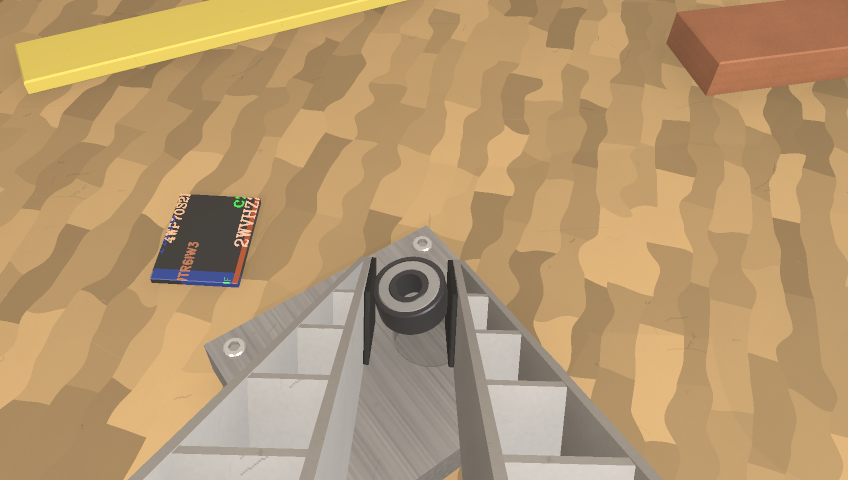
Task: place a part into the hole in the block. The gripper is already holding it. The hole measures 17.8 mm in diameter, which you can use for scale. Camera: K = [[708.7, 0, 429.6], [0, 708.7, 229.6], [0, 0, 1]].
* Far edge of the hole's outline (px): [431, 303]
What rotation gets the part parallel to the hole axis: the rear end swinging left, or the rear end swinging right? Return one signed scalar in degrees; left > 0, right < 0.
-10
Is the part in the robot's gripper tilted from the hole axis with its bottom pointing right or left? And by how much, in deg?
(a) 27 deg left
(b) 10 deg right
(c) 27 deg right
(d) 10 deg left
b
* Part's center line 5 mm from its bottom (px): [410, 291]
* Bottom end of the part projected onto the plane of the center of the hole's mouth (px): [412, 329]
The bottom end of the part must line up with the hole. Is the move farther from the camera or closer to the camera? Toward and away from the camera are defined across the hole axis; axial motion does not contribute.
Closer
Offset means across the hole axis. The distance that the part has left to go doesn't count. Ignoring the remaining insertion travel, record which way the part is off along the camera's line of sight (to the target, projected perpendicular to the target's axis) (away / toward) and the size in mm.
Away, 0.7 mm
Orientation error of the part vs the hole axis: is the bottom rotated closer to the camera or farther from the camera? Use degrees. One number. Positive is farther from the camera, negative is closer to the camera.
1
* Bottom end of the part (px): [413, 303]
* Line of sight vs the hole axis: 32 deg
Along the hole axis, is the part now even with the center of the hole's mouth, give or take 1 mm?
No
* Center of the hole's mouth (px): [429, 333]
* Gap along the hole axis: 11.3 mm
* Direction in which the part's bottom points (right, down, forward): [0.14, 0.63, 0.76]
